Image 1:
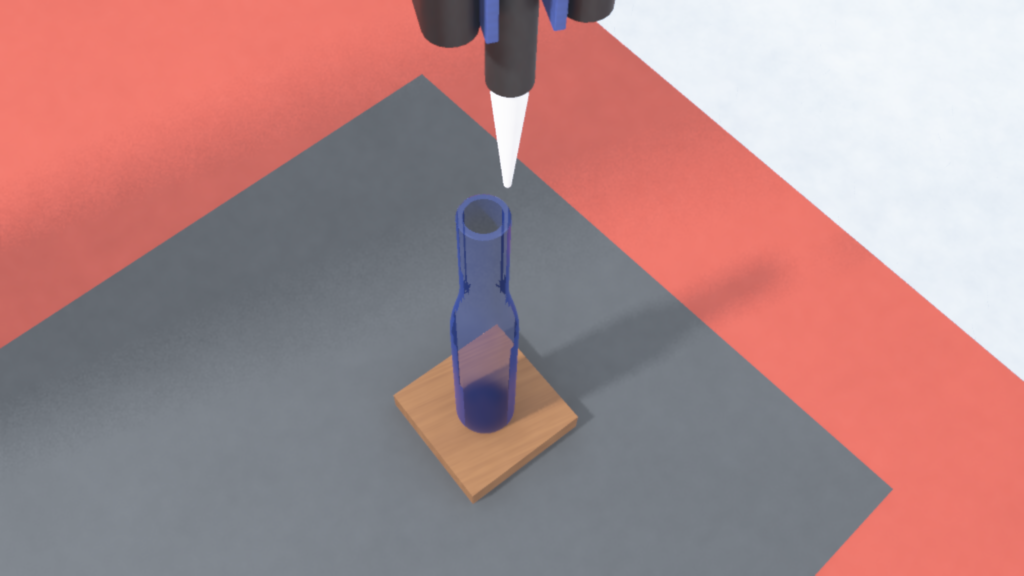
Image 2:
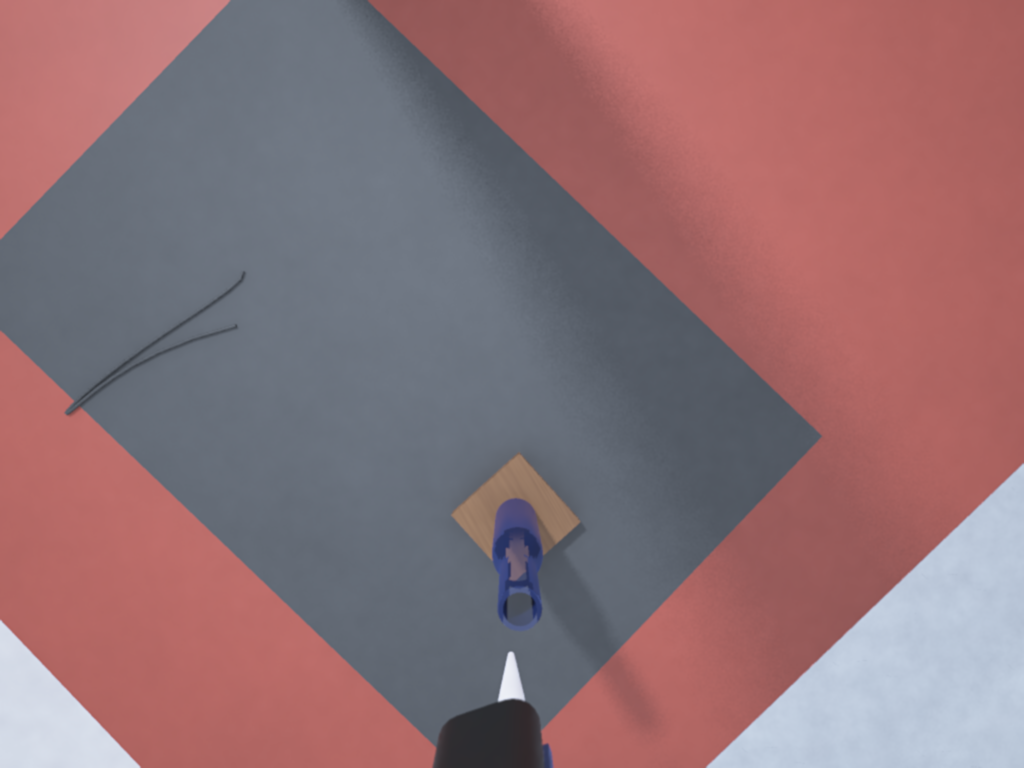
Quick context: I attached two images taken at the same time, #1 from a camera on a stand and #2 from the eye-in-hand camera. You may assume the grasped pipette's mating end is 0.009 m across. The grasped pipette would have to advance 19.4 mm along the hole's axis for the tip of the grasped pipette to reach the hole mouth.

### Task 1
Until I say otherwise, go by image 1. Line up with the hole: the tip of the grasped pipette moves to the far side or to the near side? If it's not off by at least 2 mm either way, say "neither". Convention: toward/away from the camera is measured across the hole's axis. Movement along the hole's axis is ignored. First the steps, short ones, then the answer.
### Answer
Image 1: tip at [507, 184], hole at [483, 216]
Image 2: tip at [511, 654], hole at [519, 609]
Let g be the gap along the axis, d the offset away from image 1's camera, and s the offset to the right in image 1
s ≈ 6.2 mm
In image 1 it looks 7.9 mm out along the axis: 0.56 g + 0.83 d - 0.02 s = 7.9
In image 2 it looks -3.3 mm across the axis (right is positive): 1.0 d + 0.02 s = -3.3
Solving: g = 19.4 mm, d = -3.4 mm
=> far side
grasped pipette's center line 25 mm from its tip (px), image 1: [509, 119]
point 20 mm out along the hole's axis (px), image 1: [483, 171]
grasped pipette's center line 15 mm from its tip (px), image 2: [511, 679]
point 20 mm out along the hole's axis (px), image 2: [521, 634]
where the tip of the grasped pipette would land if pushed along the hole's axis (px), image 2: [510, 628]
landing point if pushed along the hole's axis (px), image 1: [506, 227]
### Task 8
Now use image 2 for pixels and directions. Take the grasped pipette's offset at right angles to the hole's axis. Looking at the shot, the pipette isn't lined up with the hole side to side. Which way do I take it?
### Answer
Right
